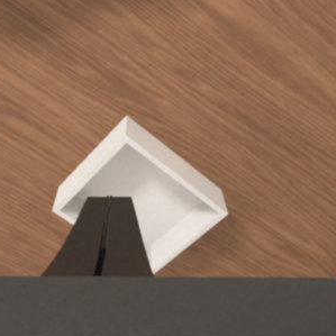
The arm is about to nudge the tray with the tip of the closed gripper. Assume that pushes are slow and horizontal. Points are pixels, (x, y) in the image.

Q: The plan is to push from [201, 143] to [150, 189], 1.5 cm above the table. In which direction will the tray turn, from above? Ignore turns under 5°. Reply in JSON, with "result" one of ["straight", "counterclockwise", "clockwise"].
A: {"result": "straight"}
